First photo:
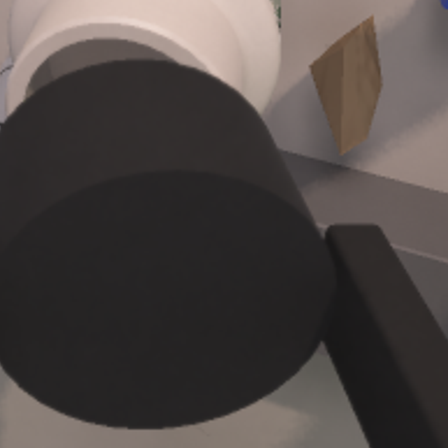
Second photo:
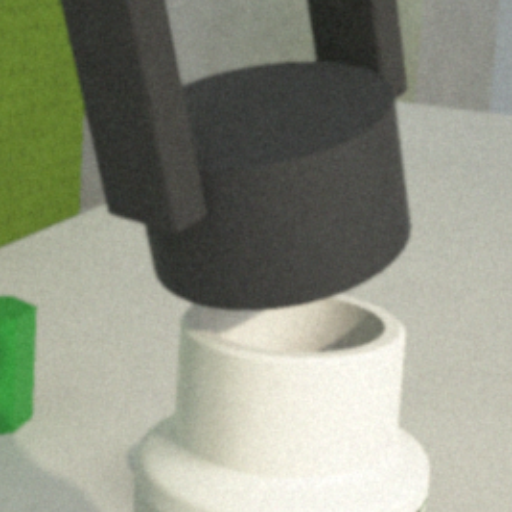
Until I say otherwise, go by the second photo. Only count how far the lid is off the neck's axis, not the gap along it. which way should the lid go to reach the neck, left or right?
right

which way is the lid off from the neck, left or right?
left

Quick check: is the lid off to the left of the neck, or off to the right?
It's off to the left.

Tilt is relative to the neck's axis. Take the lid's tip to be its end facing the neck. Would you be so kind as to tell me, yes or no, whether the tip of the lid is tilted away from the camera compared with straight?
Yes

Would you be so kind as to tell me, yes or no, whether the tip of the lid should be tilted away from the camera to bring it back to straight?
No

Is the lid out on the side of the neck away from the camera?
No

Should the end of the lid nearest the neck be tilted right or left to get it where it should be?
left

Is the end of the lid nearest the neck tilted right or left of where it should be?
right

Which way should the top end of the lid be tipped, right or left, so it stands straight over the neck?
It should be tipped right.
